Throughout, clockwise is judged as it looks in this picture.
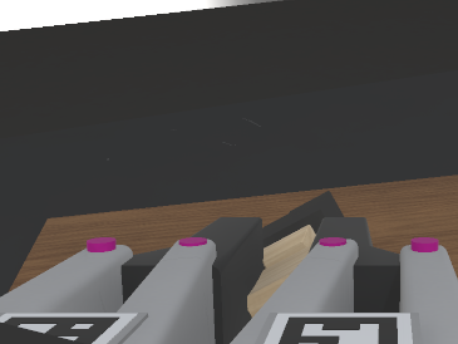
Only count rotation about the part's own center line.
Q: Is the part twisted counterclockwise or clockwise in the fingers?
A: counterclockwise
